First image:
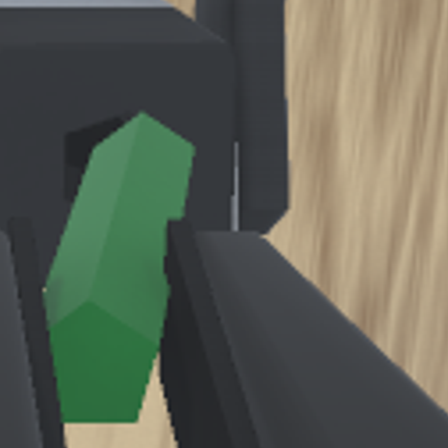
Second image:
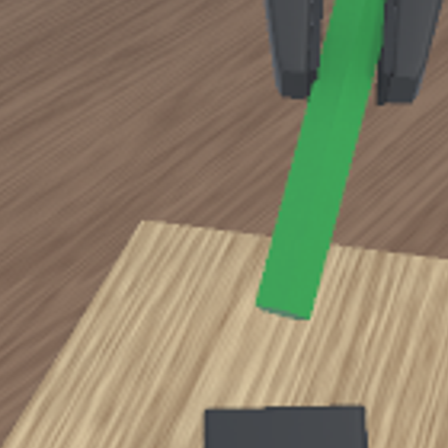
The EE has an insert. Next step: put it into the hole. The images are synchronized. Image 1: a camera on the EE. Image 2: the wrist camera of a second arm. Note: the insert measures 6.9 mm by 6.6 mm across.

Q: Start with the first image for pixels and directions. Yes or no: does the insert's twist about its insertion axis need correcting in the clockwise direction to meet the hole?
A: Yes

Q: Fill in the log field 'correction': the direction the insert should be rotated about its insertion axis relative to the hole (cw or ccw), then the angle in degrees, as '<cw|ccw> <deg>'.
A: cw 22.5

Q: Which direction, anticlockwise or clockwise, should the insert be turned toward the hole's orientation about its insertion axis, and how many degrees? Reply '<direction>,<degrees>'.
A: clockwise,22.5

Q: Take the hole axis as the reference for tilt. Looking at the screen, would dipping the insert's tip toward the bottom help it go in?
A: Yes

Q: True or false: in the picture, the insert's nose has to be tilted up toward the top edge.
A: False

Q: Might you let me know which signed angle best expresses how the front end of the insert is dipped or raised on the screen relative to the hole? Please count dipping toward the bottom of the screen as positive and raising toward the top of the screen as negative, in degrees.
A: -2.1°

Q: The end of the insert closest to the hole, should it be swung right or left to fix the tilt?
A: It should be swung left.

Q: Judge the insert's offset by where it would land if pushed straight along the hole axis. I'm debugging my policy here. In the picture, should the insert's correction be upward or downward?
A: Downward

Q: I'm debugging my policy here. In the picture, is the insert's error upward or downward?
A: Upward

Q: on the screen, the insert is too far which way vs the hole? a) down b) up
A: b
